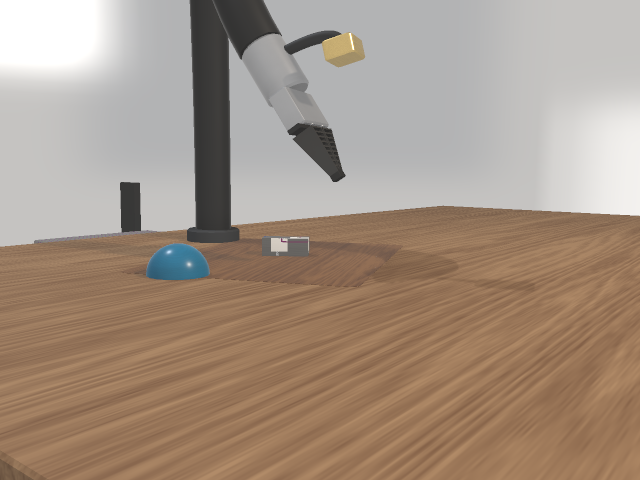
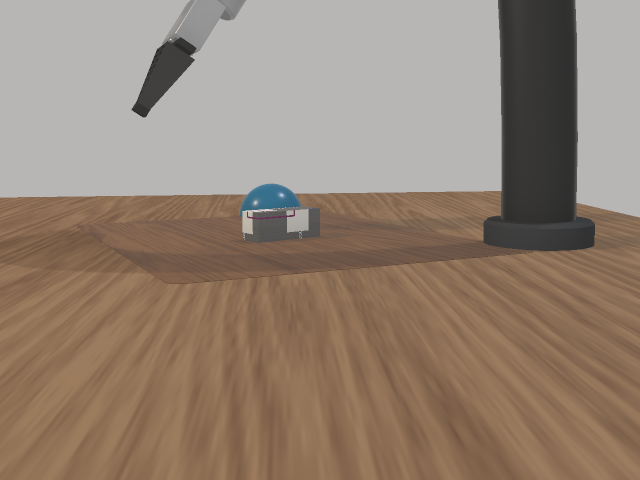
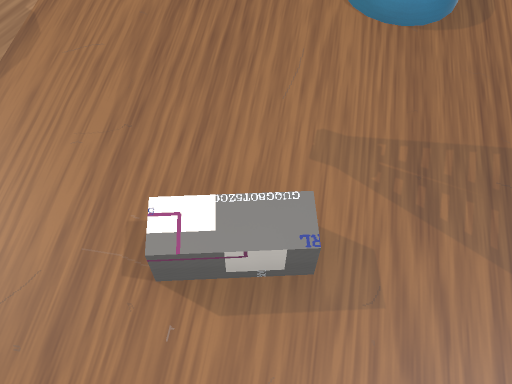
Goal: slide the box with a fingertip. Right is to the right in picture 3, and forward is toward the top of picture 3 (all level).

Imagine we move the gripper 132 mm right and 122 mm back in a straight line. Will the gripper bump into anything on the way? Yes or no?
No
